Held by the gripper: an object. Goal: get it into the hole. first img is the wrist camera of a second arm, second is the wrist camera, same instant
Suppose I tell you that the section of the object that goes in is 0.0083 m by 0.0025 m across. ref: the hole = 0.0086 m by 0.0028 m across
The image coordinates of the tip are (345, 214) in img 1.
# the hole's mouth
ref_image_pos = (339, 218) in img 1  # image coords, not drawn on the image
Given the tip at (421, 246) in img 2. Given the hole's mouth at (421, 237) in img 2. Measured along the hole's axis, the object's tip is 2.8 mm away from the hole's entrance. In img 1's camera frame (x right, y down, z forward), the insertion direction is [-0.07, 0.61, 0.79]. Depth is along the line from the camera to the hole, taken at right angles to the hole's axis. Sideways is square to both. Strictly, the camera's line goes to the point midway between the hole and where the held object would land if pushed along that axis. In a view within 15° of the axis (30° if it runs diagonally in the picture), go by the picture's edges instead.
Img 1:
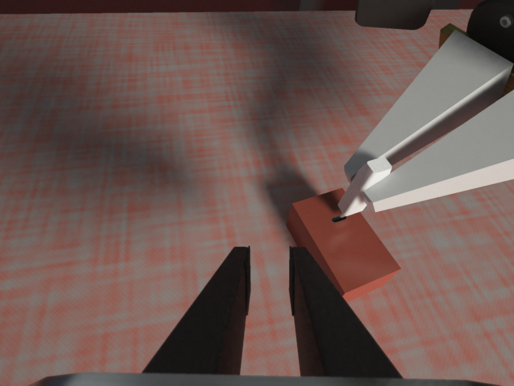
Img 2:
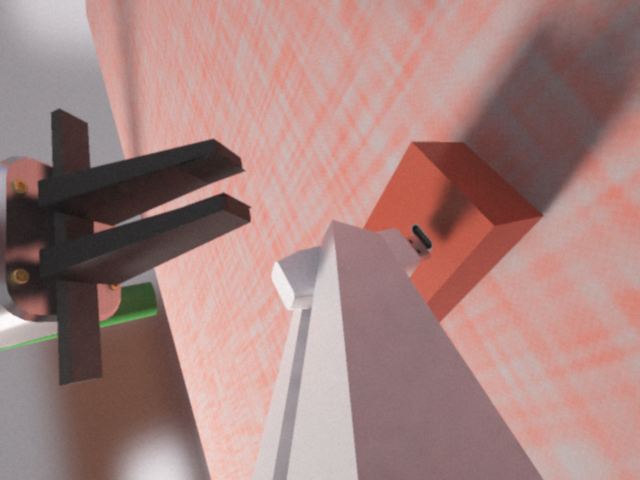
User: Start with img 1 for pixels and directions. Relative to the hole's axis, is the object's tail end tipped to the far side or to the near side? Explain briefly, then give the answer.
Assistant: If it were straight, the object would be seen about 39° from end-on
It's seen about 37° from end-on
Its tail end leans 39 - 37 = 2° to the near side, so its tip points to the far side
=> Near side
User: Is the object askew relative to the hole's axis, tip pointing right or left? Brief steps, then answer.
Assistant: Tip at (345, 214)
30 mm back along its center line: (368, 181)
If it were straight, that would be at (365, 177)
The difference has a component of 4.3 px right
At about 2.29 px/mm, that's 4.3 / 2.29 = 1.9 mm
Its tail end leans asin(1.9 / 30) = 4° that way, so its tip points left
=> Left
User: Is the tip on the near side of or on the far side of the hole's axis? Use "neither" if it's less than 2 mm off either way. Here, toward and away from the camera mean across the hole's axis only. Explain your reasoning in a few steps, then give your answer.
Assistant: Img 1: tip at (345, 214), hole at (339, 218)
Img 2: tip at (421, 246), hole at (421, 237)
Let g be the gap along the axis, d the offset away from img 1's camera, and s the offset to the right in img 1
s ≈ 1.9 mm
In img 1 it looks 3.7 mm out along the axis: 0.61 g + 0.79 d - 0.01 s = 3.7
In img 2 it looks 0.6 mm out along the axis: 0.67 g - 0.7 d + 0.25 s = 0.6
Solving: g = 2.8 mm, d = 2.5 mm
=> Far side
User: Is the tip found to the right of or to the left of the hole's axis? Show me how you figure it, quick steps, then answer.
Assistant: Tip at (345, 214), hole at (339, 218)
Gap along the axis ≈ 2.8 mm
Pushed straight in, it lands at (344, 216)
Its miss has a component of 3.6 px right
Scale that way ≈ 1.92 px/mm
Offset = 3.6 / 1.92 = 1.9 mm
=> Right
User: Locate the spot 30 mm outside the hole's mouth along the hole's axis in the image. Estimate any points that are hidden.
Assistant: (357, 183)
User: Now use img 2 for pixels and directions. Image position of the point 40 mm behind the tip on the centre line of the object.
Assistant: (290, 283)
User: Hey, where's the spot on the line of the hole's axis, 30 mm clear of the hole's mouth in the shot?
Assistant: (334, 254)
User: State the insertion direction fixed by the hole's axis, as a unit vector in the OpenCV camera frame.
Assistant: [0.82, -0.15, 0.56]
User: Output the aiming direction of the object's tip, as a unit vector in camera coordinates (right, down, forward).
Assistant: [0.84, -0.20, 0.51]
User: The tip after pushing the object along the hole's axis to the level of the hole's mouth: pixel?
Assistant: (428, 245)
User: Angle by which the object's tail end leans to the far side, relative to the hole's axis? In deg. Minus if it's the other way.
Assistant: 4
